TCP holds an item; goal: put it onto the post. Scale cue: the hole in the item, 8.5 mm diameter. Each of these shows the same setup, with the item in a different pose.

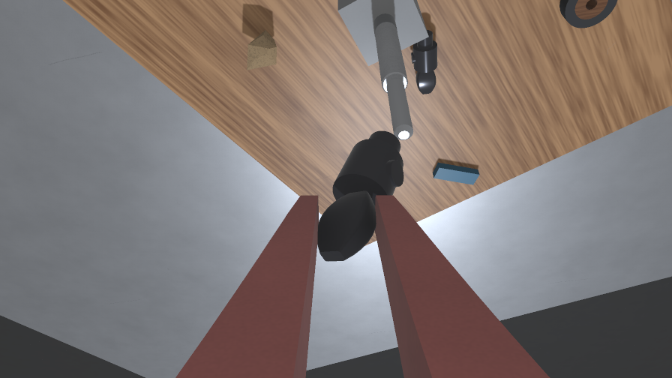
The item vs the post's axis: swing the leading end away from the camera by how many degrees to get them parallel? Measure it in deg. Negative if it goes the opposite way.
-5
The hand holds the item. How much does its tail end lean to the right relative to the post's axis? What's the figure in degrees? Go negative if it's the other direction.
-20

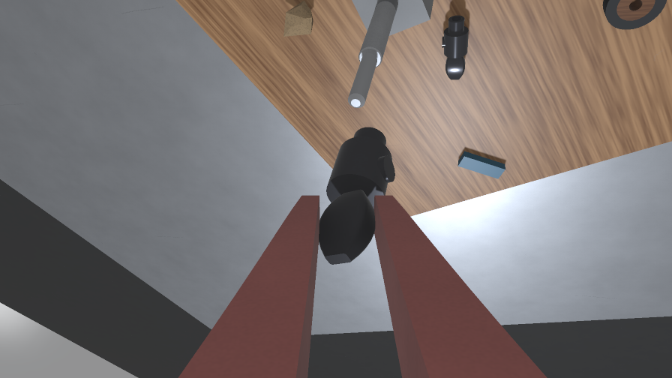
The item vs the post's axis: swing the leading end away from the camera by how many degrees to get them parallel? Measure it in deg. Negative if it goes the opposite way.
-2
